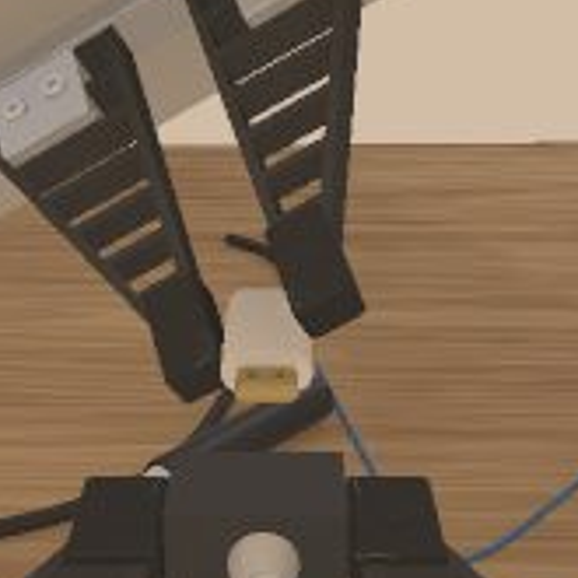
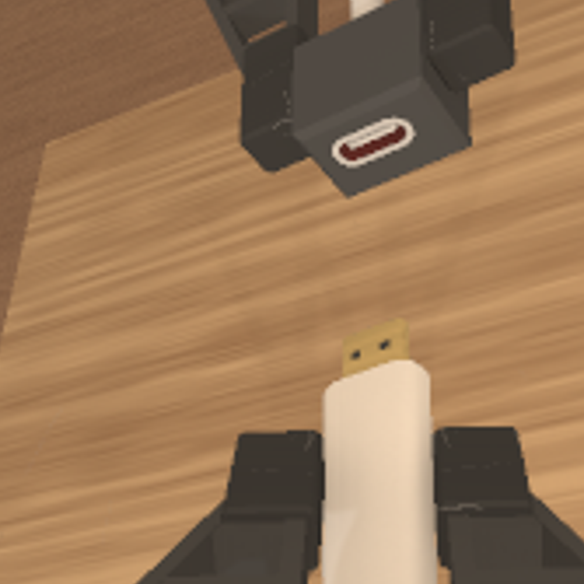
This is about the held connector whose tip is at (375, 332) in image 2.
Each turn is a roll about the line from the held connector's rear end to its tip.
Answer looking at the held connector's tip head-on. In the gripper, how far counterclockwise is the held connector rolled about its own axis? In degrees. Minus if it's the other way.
-28.7
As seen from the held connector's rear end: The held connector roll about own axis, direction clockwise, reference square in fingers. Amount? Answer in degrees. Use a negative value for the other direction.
-28.7
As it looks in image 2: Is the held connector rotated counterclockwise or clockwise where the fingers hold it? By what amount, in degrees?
28.7° counterclockwise
